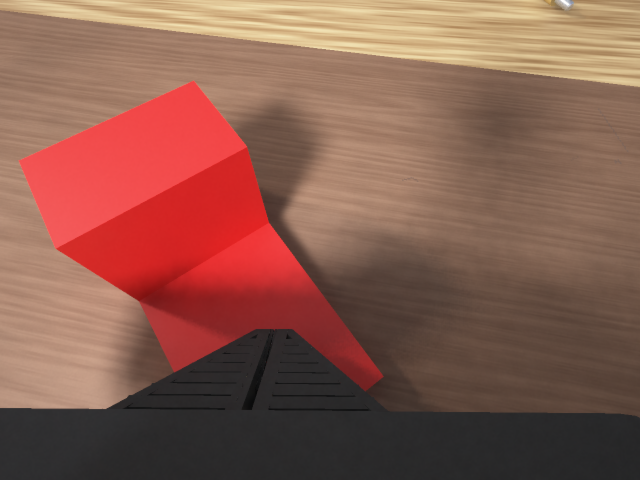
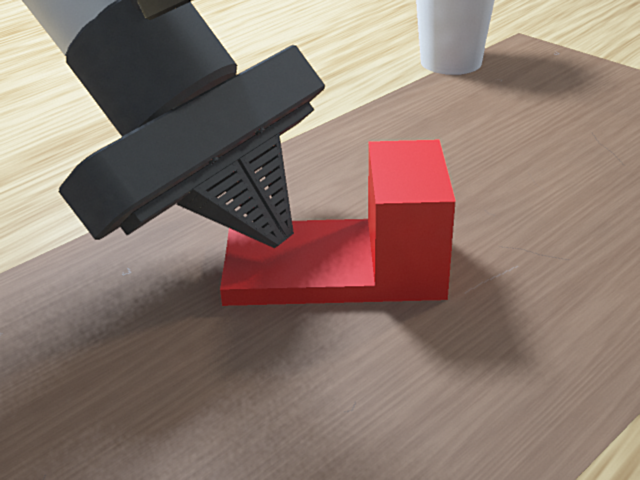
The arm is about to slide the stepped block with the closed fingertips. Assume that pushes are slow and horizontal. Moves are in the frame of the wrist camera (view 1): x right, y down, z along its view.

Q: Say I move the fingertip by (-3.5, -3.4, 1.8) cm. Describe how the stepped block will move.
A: It slides along with almost no turn.
